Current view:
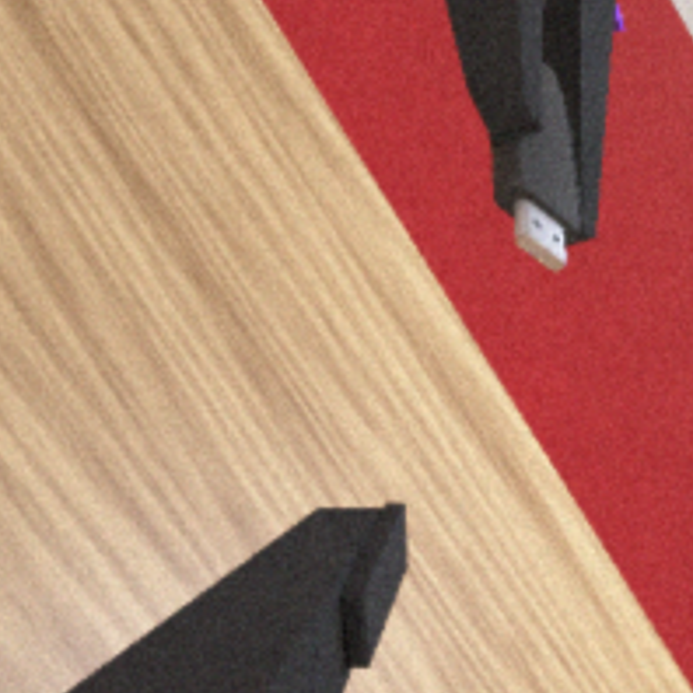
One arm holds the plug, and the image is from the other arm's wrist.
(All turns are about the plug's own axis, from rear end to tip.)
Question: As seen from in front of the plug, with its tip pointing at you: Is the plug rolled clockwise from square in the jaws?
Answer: no
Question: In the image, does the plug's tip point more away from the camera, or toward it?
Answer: toward
